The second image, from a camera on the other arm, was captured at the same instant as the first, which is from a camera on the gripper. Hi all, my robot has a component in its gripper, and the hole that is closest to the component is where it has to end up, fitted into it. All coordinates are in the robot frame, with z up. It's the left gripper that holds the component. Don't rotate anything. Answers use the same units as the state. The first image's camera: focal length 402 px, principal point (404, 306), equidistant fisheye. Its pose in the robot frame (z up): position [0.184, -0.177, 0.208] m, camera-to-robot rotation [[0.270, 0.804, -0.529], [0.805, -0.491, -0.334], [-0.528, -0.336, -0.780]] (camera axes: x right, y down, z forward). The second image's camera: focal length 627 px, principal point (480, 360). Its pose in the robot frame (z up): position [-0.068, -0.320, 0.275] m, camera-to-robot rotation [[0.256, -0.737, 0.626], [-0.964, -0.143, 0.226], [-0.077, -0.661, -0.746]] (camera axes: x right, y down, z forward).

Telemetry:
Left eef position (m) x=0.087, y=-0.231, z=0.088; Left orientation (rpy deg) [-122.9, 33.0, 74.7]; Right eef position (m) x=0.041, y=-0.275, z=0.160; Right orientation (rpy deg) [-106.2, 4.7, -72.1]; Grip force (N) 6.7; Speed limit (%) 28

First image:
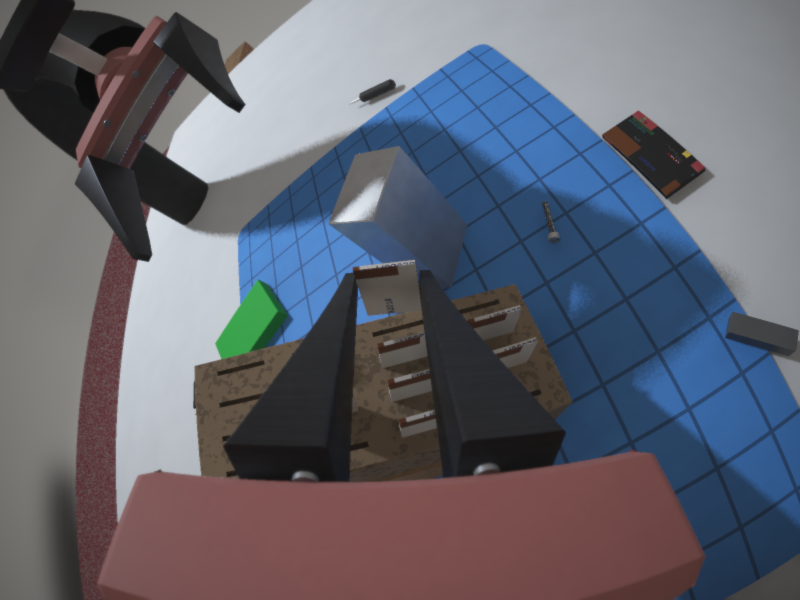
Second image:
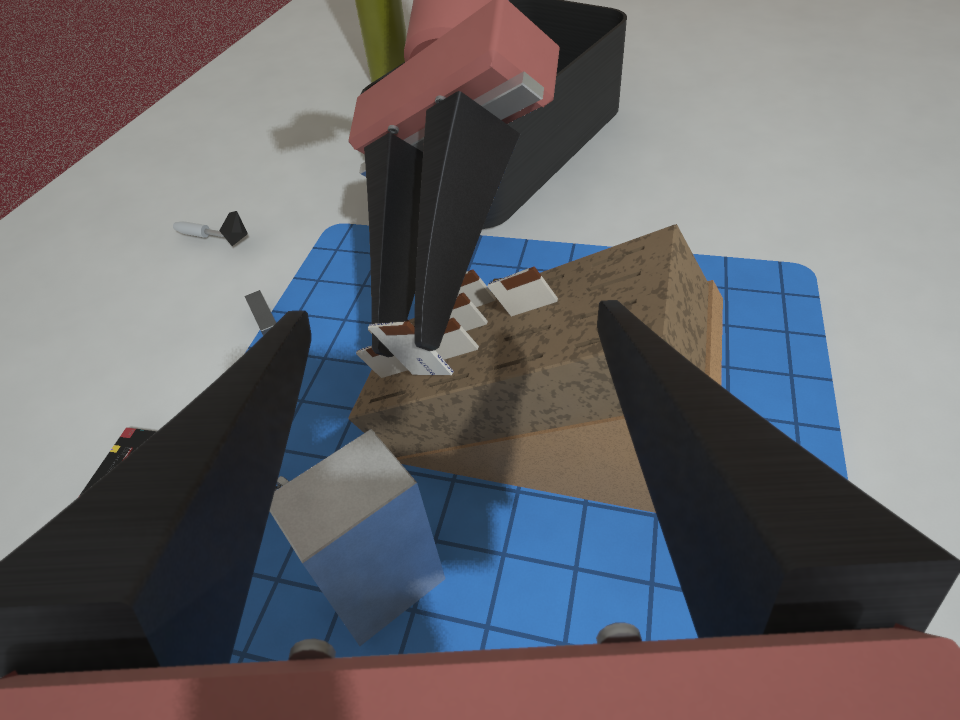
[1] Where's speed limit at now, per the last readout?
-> 28%
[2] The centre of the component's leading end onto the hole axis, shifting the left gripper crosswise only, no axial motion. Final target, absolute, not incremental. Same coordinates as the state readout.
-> x=0.091, y=-0.231, z=0.088
